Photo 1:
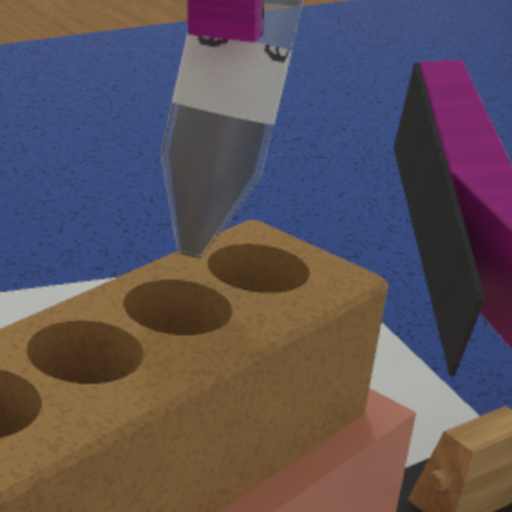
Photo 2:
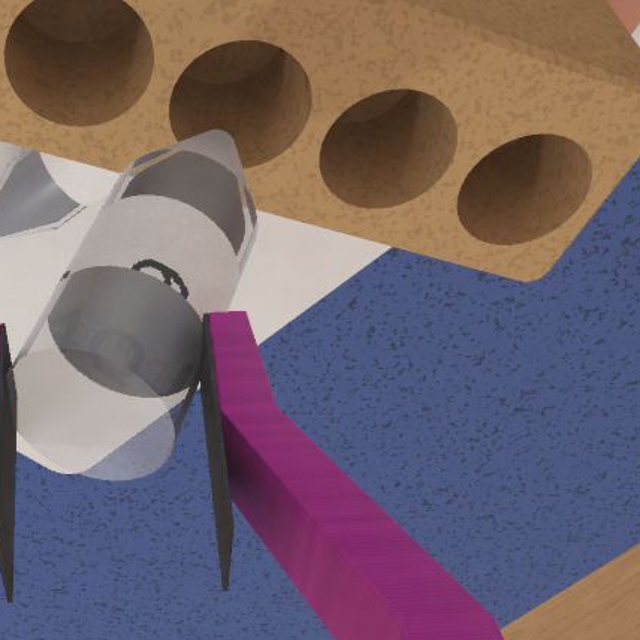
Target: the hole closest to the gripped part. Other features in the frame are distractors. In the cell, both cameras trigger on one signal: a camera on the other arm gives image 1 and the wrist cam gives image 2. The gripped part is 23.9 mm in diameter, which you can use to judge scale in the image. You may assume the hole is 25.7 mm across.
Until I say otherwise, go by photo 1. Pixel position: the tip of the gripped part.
(189, 254)

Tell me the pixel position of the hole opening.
(177, 306)

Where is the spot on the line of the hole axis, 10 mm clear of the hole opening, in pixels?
(181, 269)

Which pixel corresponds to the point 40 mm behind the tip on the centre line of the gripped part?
(229, 87)

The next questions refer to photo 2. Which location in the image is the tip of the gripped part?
(218, 145)

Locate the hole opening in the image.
(240, 108)

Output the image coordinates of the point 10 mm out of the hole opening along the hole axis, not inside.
(246, 139)

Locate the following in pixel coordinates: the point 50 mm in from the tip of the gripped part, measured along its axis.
(129, 330)

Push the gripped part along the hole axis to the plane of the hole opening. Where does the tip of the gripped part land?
(212, 109)

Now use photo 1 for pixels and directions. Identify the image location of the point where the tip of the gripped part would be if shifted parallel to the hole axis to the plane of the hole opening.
(185, 296)

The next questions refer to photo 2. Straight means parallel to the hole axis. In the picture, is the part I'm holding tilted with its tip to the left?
No

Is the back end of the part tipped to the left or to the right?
left

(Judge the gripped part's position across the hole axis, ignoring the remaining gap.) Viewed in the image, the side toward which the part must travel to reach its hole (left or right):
Right

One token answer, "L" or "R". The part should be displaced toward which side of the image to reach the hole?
R

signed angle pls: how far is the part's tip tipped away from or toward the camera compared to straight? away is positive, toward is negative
+5°

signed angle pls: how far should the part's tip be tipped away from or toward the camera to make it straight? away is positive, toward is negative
-5°
